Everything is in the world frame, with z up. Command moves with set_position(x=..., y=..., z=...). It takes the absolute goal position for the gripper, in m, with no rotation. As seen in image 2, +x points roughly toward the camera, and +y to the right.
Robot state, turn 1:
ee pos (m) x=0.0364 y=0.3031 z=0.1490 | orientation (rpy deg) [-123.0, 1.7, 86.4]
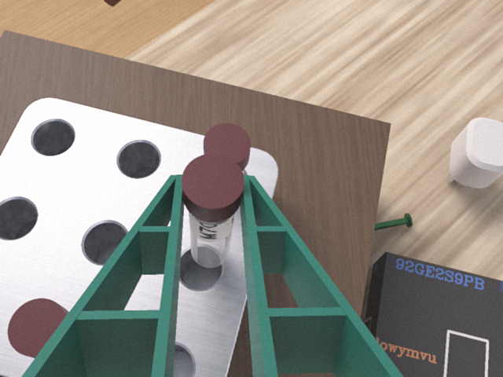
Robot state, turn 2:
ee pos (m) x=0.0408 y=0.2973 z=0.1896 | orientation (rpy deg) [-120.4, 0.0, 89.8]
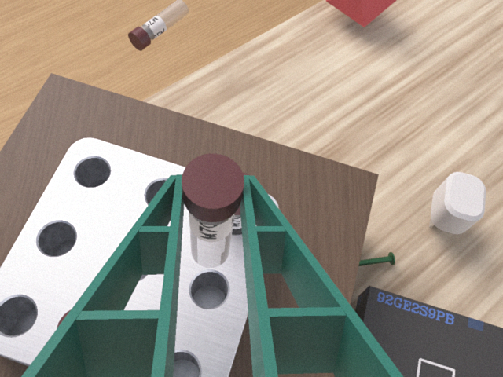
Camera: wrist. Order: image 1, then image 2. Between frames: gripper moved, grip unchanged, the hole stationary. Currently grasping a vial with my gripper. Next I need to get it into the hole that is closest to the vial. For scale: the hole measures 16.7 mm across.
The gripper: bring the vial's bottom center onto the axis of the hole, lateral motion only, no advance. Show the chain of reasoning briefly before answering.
Now at x=0.0408 y=0.2973 z=0.1896
Move by x=0.0011 y=0.0000 z=0.0000
x: 0.0408 + 0.0011 = 0.0419
y: 0.2973 + 0.0000 = 0.2973
z: 0.1896 + 0.0000 = 0.1896
Answer: set_position(x=0.0419, y=0.2973, z=0.1896)

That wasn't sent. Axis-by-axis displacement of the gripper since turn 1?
x=0.0044 y=-0.0058 z=0.0406
